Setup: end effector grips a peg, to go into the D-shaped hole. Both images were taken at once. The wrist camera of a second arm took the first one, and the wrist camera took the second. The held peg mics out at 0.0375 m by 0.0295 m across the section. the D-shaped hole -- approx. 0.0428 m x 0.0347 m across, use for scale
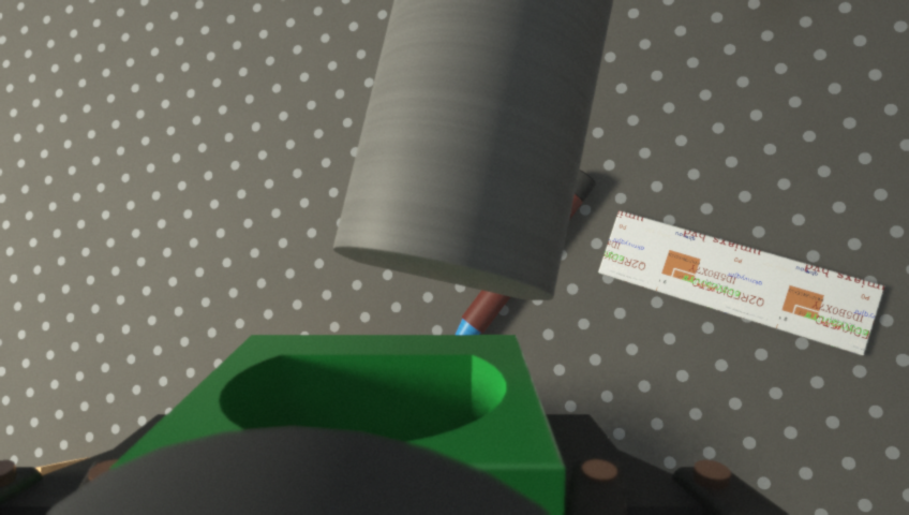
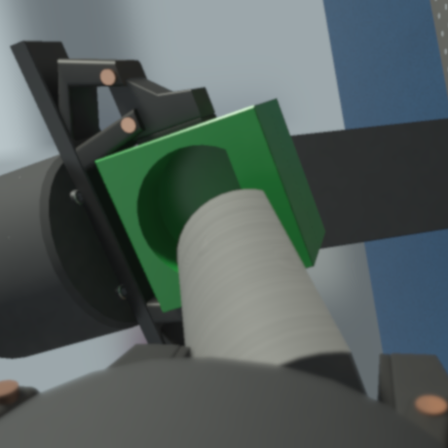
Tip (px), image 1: (442, 275)
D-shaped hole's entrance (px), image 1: (366, 382)
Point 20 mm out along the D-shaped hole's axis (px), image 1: (363, 254)
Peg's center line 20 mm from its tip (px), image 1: (468, 162)
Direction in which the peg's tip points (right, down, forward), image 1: [-0.22, 0.97, -0.12]
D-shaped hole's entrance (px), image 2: (205, 214)
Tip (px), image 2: (246, 252)
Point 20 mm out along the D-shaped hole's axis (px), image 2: (184, 233)
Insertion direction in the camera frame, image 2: [0.05, -0.26, 0.96]
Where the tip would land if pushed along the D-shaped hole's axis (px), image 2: (257, 237)
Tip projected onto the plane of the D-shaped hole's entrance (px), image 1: (443, 356)
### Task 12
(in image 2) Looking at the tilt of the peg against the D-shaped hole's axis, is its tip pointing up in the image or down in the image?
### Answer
Up
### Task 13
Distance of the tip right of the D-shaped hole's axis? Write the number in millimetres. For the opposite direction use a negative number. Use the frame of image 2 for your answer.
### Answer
15.4
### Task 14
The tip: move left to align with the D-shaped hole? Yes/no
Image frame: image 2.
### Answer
Yes
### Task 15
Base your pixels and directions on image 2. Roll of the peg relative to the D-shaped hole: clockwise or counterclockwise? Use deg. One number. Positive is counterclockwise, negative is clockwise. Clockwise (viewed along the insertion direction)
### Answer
-0.4
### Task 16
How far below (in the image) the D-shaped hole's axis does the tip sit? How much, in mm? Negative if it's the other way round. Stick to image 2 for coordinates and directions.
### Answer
7.1
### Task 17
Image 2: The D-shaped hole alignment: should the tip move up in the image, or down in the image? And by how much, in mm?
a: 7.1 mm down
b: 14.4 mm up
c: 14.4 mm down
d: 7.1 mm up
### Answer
d
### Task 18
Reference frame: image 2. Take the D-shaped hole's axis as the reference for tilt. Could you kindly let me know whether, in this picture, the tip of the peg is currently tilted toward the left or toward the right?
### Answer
The tip is tilted toward the left.
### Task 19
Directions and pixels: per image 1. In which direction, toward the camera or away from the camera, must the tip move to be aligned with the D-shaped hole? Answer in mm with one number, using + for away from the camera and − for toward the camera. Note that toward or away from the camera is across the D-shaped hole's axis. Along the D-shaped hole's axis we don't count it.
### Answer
-11.4
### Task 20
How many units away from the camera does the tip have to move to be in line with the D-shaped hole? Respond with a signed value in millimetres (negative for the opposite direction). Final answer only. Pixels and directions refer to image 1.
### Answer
-11.4
